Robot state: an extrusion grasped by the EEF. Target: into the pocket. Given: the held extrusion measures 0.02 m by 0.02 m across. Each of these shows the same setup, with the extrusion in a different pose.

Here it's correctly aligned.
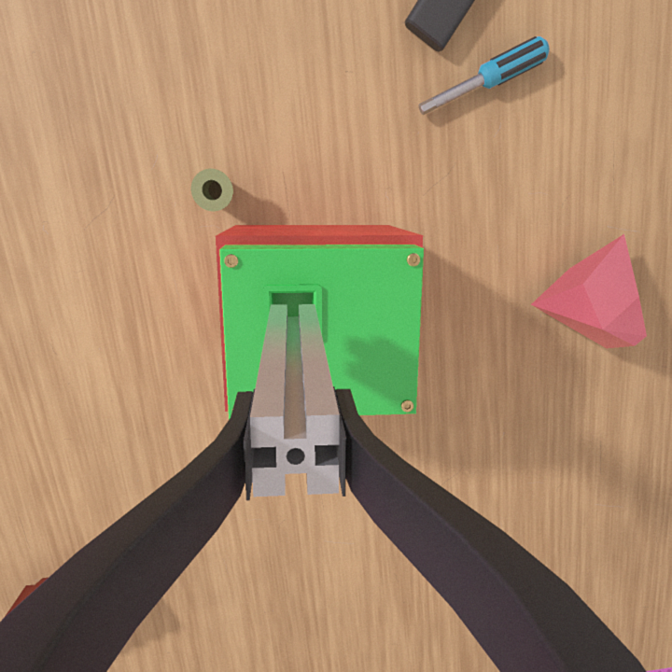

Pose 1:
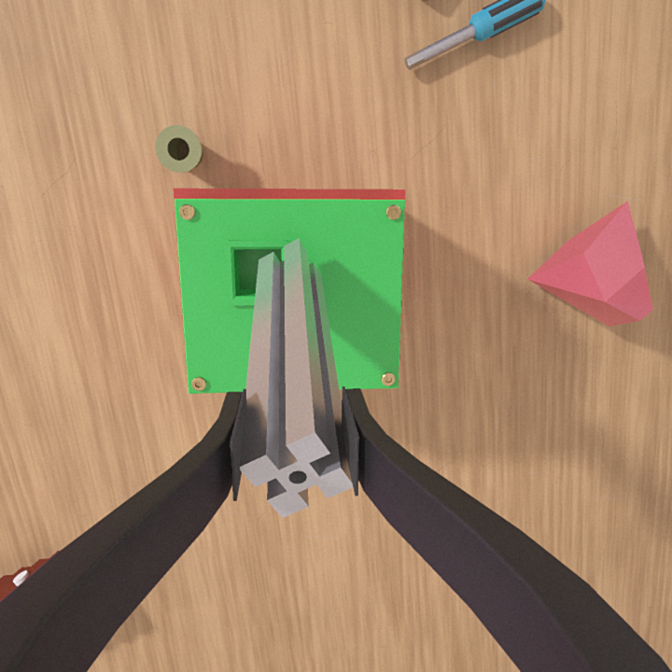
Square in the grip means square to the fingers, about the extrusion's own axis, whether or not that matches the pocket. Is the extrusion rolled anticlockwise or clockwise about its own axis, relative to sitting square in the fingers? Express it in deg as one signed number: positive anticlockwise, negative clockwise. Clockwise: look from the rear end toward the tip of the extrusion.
29

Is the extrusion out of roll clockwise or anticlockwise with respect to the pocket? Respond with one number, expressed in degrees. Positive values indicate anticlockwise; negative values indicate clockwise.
29

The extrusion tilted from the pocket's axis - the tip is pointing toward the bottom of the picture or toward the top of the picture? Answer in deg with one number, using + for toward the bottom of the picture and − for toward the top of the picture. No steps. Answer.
-16
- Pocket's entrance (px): (258, 273)
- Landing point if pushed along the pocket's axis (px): (290, 265)
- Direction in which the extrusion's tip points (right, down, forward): [-0.09, -0.51, 0.86]

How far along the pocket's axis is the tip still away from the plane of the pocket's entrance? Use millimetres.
Unclear from nearly end-on: about 0 to 17 mm. A look from the side would settle it.

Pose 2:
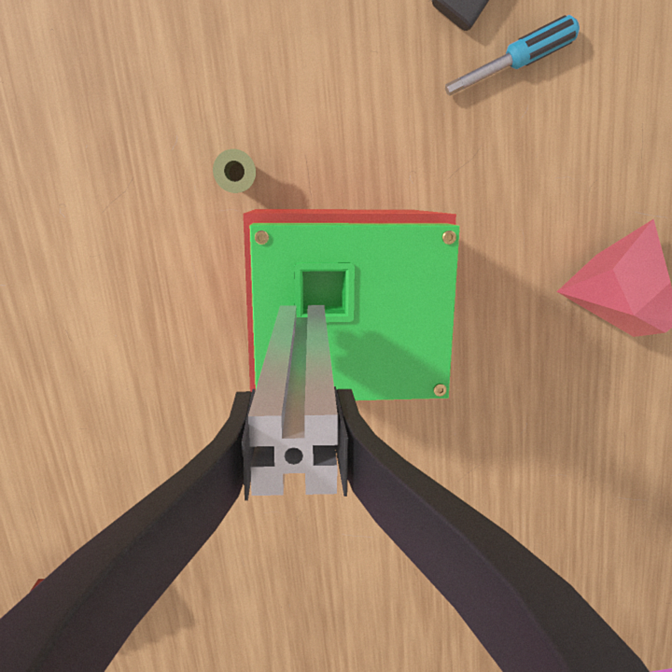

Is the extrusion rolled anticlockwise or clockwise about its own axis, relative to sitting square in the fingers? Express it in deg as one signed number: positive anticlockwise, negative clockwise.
0

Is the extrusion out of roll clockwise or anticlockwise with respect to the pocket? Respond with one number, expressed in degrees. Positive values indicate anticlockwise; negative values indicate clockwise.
0

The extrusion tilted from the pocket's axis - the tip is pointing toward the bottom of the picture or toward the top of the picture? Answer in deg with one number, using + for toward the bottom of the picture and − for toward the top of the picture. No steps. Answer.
0
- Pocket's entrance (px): (324, 293)
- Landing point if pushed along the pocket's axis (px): (301, 318)
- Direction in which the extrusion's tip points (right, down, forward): [-0.05, -0.25, 0.97]

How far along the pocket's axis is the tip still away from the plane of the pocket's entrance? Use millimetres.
Unclear from nearly end-on: about 3 to 30 mm. A look from the side would settle it.

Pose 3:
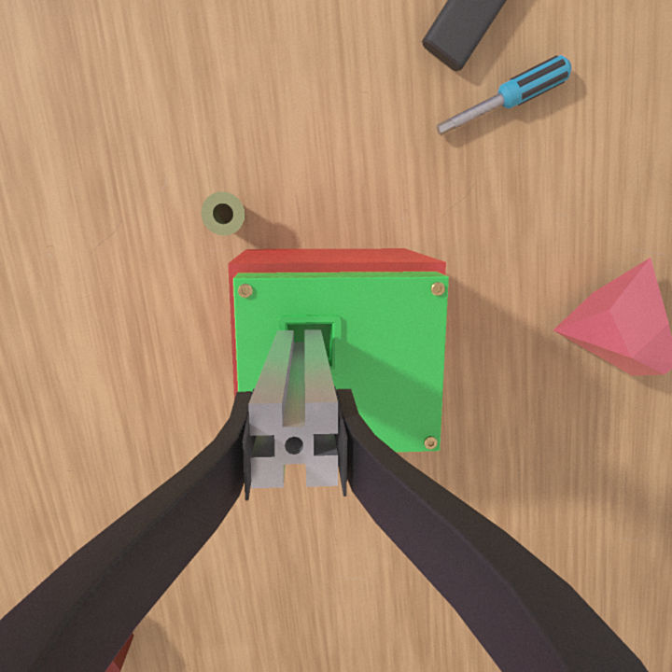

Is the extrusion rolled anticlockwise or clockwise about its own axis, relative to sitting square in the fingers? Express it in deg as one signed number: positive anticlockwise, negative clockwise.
0

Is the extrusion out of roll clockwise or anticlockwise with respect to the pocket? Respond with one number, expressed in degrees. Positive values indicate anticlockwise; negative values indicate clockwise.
0

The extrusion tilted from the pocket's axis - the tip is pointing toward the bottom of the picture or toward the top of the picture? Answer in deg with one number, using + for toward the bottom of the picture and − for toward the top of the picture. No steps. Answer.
5
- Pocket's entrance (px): (310, 346)
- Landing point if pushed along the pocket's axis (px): (299, 347)
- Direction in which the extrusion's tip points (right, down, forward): [-0.06, -0.14, 0.99]

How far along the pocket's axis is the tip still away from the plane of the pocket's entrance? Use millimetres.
Unclear from nearly end-on: about 0 to 18 mm. A look from the side would settle it.

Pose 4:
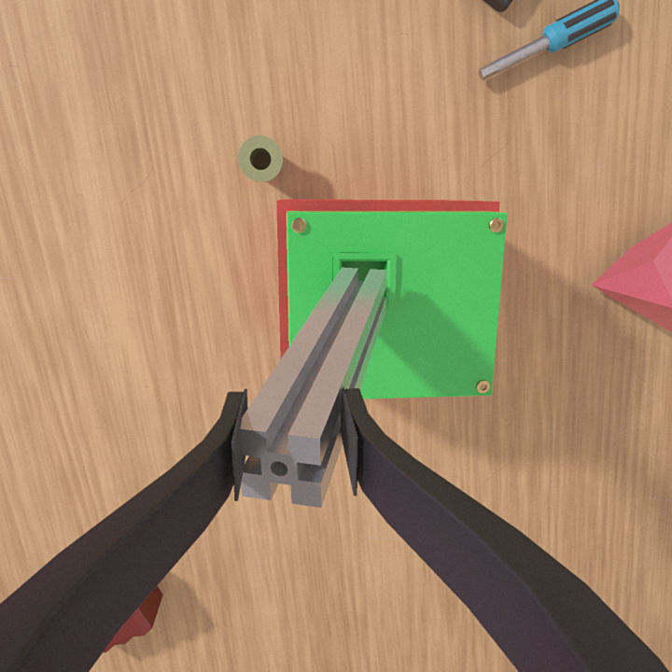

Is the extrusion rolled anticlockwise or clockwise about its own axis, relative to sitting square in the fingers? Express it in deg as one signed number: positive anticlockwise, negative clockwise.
1

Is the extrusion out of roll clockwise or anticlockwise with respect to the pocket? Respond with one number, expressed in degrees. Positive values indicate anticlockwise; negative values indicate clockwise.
0

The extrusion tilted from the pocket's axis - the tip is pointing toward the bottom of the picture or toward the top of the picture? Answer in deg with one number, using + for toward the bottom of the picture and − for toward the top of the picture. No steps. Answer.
-10
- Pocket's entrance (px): (364, 284)
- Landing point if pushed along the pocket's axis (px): (361, 286)
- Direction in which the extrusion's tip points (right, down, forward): [0.21, -0.41, 0.89]

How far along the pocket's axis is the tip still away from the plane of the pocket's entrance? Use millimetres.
Unclear from nearly end-on: about 0 to 20 mm. A look from the side would settle it.

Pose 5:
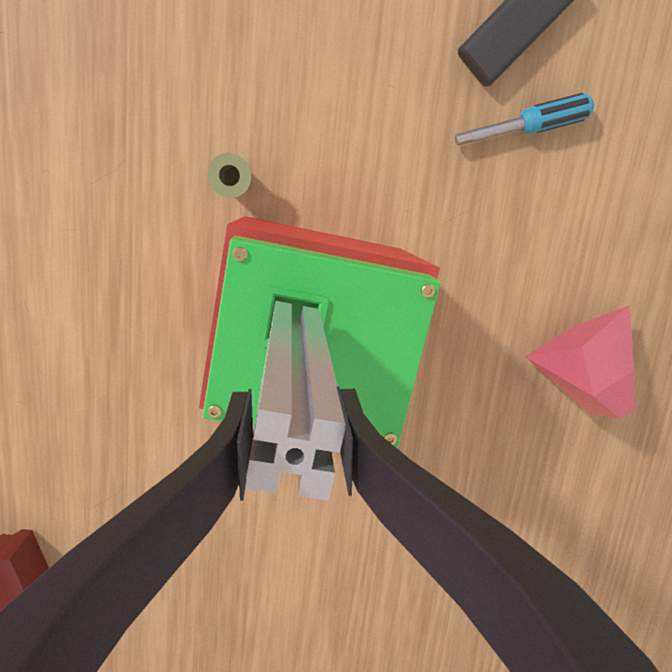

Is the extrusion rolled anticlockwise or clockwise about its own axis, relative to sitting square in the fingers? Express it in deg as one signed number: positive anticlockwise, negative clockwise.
-12

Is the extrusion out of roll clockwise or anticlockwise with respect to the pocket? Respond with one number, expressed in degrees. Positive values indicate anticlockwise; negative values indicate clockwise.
0

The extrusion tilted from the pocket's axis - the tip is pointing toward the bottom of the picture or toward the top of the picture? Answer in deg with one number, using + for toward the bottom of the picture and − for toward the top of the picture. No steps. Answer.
0
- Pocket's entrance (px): (293, 321)
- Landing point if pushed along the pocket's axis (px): (293, 321)
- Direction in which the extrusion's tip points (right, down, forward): [-0.08, -0.26, 0.96]

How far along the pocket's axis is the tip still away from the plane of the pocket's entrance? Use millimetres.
Unclear from nearly end-on: about 0 to 21 mm. A look from the side would settle it.

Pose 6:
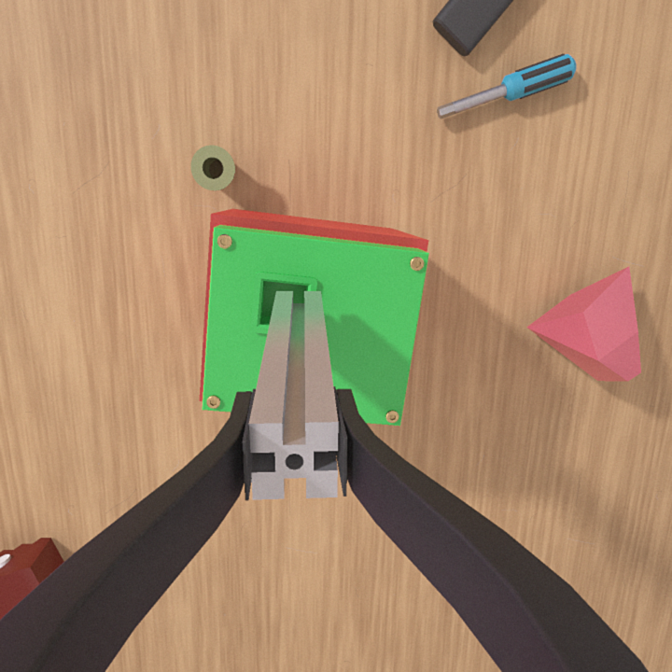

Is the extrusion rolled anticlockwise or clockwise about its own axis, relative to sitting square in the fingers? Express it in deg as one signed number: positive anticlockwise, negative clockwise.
0

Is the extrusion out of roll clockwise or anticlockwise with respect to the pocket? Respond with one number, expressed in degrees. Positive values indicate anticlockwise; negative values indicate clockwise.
7

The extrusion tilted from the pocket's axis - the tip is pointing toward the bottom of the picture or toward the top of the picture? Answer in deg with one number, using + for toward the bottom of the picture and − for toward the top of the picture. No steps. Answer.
-4
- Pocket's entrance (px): (283, 305)
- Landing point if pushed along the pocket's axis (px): (298, 307)
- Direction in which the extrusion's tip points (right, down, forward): [-0.06, -0.32, 0.95]

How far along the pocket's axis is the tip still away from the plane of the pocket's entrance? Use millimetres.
Unclear from nearly end-on: about 0 to 22 mm. A look from the side would settle it.

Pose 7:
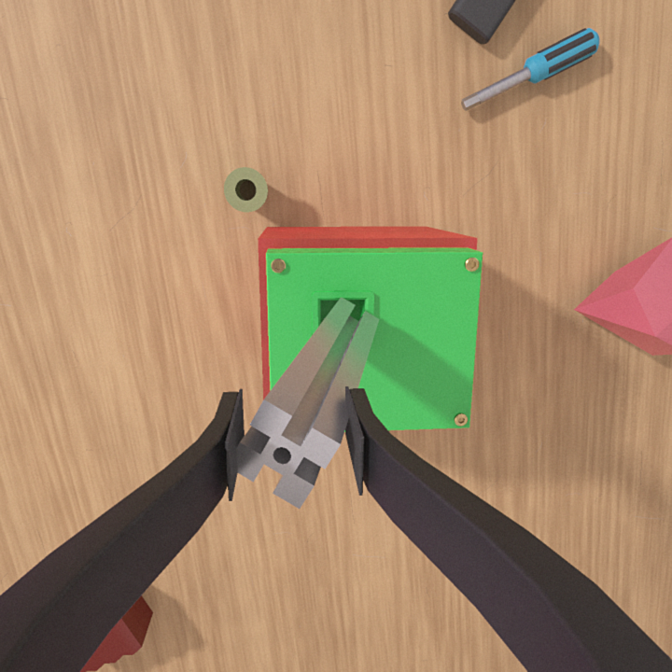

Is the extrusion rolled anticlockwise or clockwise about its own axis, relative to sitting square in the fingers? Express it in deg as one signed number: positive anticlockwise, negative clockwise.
-29

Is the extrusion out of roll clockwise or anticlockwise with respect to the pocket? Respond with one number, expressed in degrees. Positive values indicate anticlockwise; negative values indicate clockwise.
-29

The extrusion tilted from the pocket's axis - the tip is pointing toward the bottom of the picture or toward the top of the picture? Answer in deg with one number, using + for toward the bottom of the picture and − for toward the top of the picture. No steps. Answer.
0
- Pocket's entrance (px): (342, 322)
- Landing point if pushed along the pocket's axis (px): (347, 322)
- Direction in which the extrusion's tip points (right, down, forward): [0.15, -0.26, 0.96]

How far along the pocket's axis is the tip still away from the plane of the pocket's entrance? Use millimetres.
Unclear from nearly end-on: about 0 to 19 mm. A look from the side would settle it.
